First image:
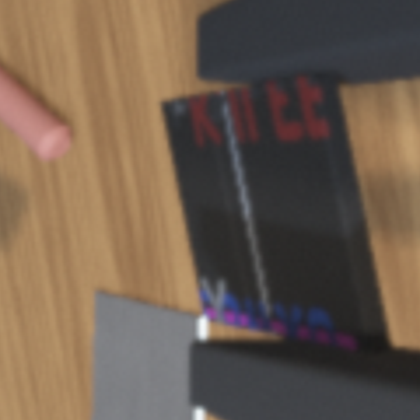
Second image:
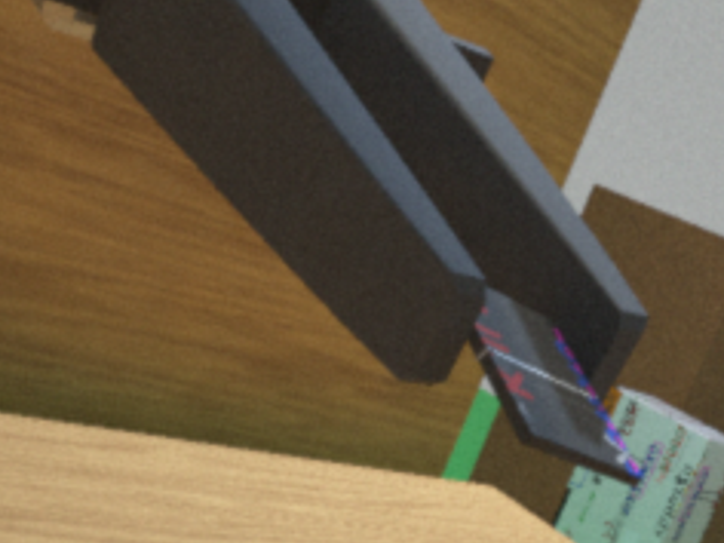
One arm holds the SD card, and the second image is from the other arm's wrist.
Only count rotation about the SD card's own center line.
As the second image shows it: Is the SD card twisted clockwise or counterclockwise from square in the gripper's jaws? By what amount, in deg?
clockwise, 13°

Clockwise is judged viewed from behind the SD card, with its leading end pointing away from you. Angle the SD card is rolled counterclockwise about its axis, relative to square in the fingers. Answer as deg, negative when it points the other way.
13

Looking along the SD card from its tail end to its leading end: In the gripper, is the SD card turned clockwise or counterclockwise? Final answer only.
counterclockwise

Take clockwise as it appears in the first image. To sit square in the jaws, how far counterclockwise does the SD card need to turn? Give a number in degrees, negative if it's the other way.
-13
